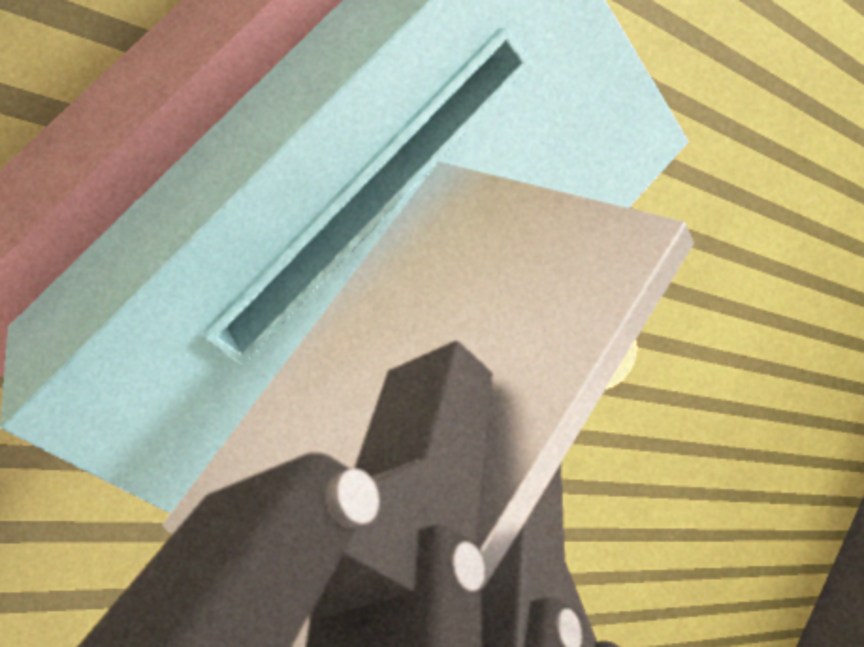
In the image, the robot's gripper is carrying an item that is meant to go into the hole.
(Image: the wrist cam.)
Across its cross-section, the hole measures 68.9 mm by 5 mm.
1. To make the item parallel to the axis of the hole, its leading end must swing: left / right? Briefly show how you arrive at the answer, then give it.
Leading end at x=320, y=335
30 mm back along its center line: x=450, y=401
If it were straight, that would be at x=388, y=416
The difference has a component of 68.5 px right
At about 7.59 px/mm, that's 68.5 / 7.59 = 9.0 mm
Its rear end leans asin(9.0 / 30) = 17° that way, so its leading end points left
=> right
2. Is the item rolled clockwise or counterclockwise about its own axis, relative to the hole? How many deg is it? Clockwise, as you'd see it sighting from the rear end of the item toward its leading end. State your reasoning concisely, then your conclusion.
Across its leading end, its midline runs from x=174, y=529 to x=444, y=170
Matched to the hole, that would run from x=174, y=529 to x=444, y=170
So it's rolled about 0°
=> 0°
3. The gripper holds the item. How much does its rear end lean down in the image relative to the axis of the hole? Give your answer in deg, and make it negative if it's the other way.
2
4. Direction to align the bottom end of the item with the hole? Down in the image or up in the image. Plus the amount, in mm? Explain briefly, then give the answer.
Leading end at x=320, y=335, hole at x=377, y=193
Gap along the axis ≈ 11.9 mm
Pushed straight in, it lands at x=299, y=311
Its miss has a component of 103.6 px down in the image
Scale that way ≈ 5.79 px/mm
Offset = 103.6 / 5.79 = 17.9 mm
=> up, 17.9 mm
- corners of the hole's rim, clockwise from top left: x=506, y=39, x=523, y=63, x=242, y=355, x=217, y=337
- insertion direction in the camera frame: [-0.55, -0.34, 0.76]
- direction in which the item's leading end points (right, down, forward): [-0.77, -0.30, 0.56]
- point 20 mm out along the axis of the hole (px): x=423, y=220
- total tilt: 18°
